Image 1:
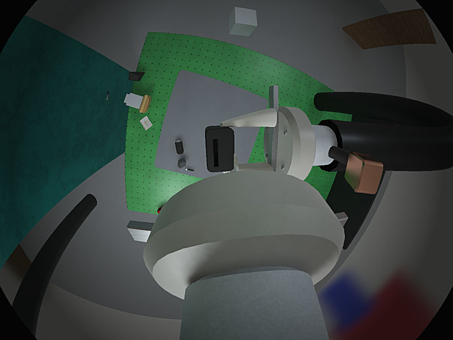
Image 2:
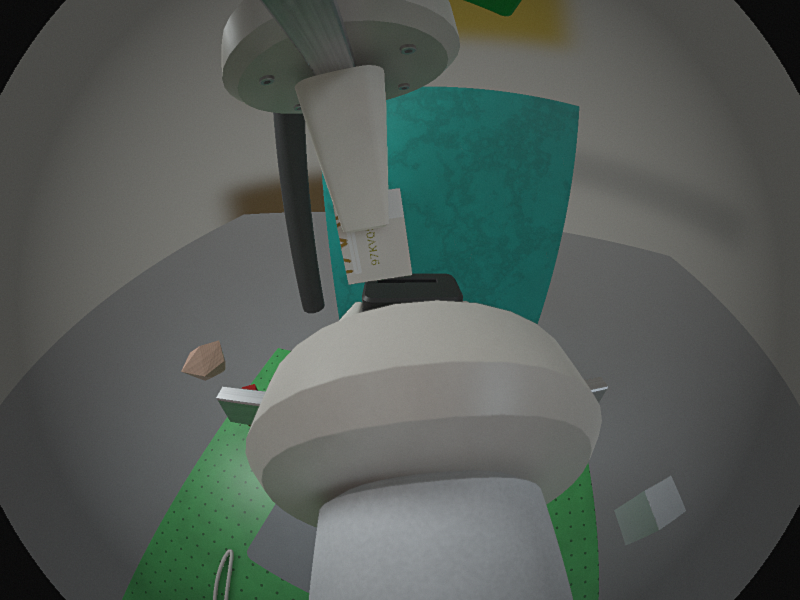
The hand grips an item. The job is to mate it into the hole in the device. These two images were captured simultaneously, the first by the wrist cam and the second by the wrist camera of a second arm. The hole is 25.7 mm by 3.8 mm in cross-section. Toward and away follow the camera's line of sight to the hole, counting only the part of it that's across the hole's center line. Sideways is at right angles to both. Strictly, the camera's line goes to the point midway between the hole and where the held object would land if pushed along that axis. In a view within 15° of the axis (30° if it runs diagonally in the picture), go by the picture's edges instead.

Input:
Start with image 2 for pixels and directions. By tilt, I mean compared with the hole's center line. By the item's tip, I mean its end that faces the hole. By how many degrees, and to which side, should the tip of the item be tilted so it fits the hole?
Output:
8° to the left

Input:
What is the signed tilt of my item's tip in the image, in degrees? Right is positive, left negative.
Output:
8°

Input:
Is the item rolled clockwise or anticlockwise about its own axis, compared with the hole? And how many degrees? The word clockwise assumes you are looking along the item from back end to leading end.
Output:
Anticlockwise, 1°

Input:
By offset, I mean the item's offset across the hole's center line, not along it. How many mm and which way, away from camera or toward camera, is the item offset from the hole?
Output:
15.9 mm toward the camera.

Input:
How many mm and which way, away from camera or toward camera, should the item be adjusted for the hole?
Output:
15.9 mm away from the camera.

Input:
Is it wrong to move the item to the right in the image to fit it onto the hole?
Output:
No

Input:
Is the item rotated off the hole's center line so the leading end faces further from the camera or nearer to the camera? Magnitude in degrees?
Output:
Nearer, 7°

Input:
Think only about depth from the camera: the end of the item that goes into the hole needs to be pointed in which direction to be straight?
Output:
Away from the camera
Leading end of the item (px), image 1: (234, 166)
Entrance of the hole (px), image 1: (215, 153)
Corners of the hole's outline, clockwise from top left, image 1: (213, 139), (217, 138), (218, 166), (214, 166)
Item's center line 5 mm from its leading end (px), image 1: (235, 168)
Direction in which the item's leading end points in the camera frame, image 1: [-0.01, -0.47, 0.88]
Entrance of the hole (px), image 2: (407, 280)
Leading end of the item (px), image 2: (380, 279)
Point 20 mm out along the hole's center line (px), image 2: (407, 236)
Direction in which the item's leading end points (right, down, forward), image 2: [0.14, 0.92, 0.37]
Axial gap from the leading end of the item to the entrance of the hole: 8.0 mm
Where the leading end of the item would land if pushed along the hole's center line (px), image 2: (380, 297)
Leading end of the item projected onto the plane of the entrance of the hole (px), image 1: (233, 163)
